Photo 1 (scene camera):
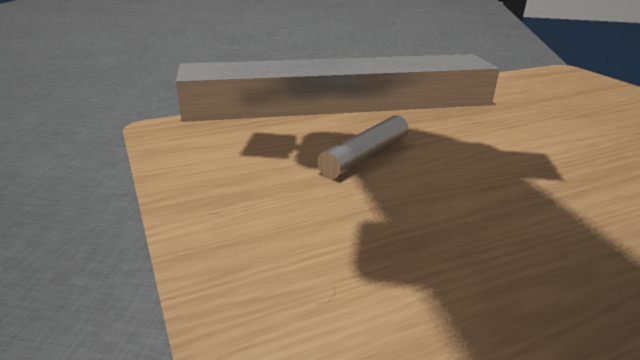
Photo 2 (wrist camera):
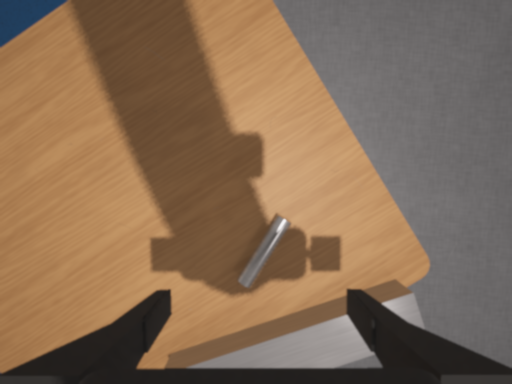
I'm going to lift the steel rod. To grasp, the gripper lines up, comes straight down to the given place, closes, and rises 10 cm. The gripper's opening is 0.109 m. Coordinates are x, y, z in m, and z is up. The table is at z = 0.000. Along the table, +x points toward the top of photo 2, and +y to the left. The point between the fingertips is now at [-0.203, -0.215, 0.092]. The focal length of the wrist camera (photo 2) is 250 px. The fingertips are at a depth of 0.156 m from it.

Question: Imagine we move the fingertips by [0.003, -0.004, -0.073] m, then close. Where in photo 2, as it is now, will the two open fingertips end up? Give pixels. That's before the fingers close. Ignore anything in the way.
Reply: [203, 258] and [322, 257]

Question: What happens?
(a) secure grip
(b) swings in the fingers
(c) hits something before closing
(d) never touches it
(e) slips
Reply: d
